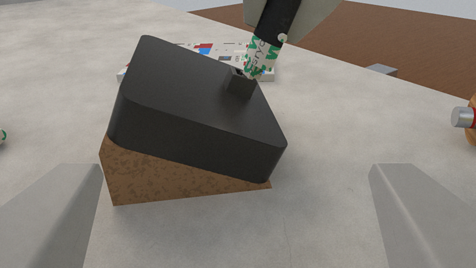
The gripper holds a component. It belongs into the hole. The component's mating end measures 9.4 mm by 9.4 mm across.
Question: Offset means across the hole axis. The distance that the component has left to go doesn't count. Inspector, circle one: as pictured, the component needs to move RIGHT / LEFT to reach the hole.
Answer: Left

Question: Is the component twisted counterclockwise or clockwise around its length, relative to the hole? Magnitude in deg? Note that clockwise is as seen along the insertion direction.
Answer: Hard to tell from this view: probably between 8° clockwise and 23° counterclockwise. I'd look again from closer, or from another side.

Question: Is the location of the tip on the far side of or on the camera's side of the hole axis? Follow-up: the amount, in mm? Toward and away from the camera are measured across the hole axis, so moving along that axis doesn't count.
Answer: Can't tell exactly from this view: somewhere between 9.0 mm to the camera's side and 1.0 mm to the far side. A closer look or another angle would help.

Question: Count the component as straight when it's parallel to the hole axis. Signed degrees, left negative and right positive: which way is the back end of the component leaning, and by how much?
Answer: -3°

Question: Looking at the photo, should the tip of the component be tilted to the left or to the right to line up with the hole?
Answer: To the left.

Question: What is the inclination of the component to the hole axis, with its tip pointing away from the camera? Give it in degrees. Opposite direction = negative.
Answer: -1
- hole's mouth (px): (244, 73)
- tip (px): (251, 77)
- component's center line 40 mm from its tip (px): (278, 12)
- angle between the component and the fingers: 0°
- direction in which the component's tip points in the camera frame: [-0.36, 0.85, 0.39]
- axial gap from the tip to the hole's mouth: 0.5 mm
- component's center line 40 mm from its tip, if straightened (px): (281, 13)
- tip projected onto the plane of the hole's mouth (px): (251, 78)
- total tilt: 3°
